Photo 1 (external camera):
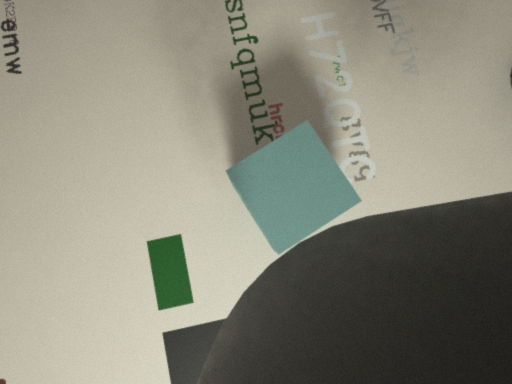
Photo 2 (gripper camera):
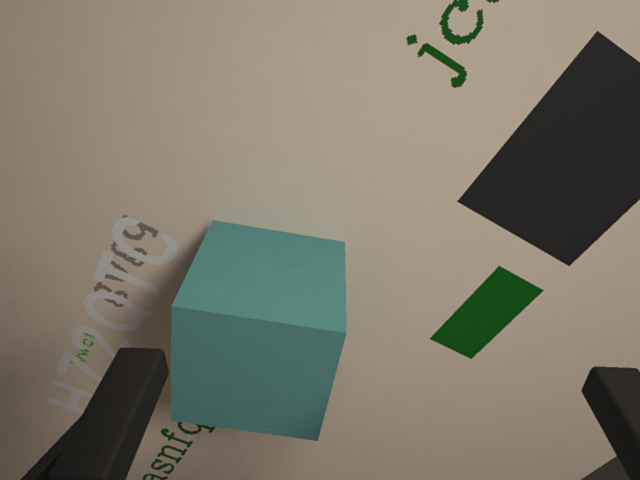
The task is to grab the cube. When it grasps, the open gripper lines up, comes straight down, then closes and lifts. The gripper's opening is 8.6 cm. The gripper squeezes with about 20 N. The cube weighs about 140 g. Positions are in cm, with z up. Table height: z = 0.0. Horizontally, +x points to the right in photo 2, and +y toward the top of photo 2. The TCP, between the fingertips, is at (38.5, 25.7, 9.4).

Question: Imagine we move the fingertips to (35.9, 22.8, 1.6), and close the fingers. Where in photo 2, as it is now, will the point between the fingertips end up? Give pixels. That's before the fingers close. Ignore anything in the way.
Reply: (287, 268)

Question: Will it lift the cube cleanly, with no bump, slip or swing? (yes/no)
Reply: yes
